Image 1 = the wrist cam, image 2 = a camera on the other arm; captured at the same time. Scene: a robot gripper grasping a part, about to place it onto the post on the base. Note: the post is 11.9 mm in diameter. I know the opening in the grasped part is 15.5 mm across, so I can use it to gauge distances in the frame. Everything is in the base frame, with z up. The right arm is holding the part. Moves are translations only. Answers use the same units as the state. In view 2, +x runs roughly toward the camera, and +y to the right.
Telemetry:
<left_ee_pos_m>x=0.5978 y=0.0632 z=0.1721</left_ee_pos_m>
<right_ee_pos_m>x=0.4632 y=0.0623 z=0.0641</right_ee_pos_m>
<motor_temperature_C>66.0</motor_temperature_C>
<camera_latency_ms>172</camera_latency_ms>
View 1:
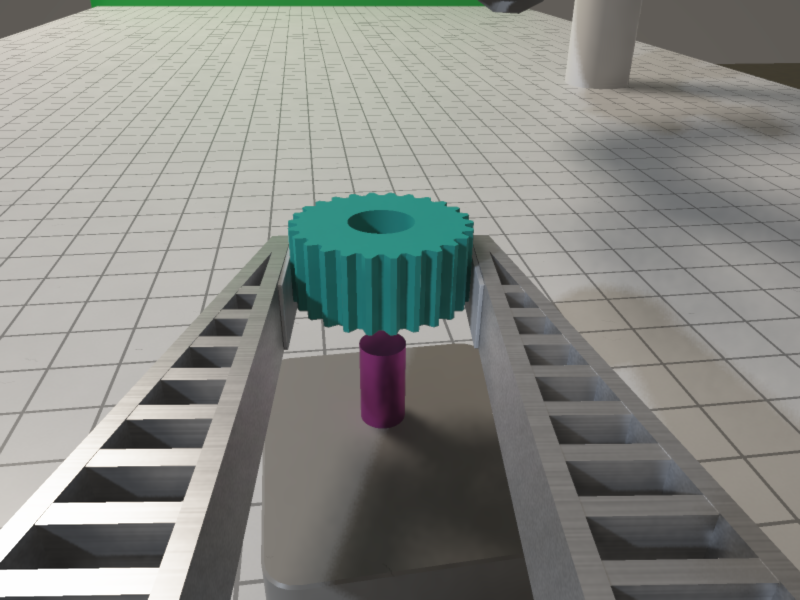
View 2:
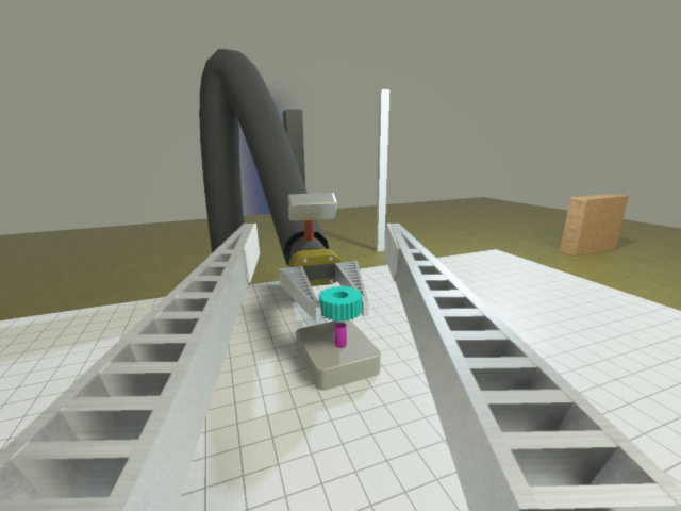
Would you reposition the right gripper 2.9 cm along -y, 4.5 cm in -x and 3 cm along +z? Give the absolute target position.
x=0.4182 y=0.0333 z=0.0941
